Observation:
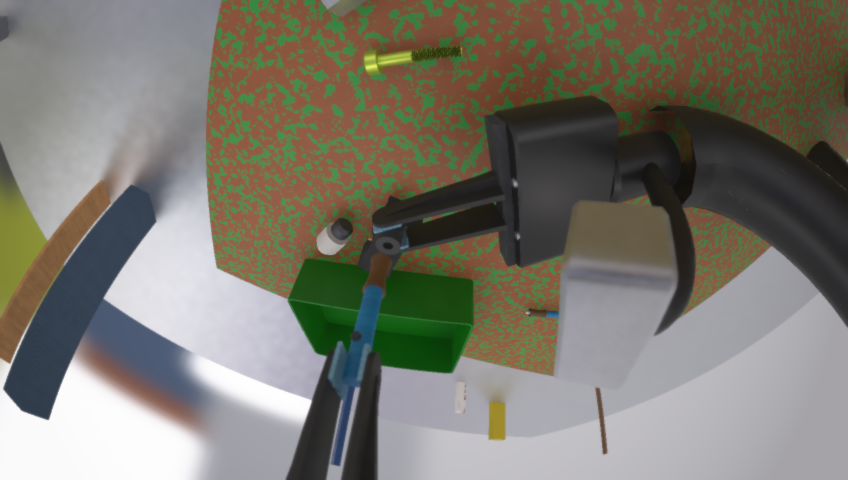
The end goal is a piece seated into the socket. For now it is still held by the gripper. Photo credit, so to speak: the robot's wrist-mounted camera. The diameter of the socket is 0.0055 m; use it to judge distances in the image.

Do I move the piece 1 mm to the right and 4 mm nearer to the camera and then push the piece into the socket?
No. That move goes the wrong way. Swing the piece's back end 10 deg further from the camera, pivoting on its leading end. Move the piece 1 mm to the right and 4 mm further from the camera. Then push it straight in.
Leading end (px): [383, 255]
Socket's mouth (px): [387, 246]
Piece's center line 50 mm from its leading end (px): [362, 341]
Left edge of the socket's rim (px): [382, 244]
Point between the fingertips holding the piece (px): [358, 355]
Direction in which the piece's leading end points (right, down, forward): [0.05, -0.58, 0.81]
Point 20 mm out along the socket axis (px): [380, 276]
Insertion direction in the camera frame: [0.09, -0.71, 0.70]
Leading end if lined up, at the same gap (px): [384, 261]
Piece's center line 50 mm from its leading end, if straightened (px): [360, 351]
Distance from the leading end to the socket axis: 4 mm
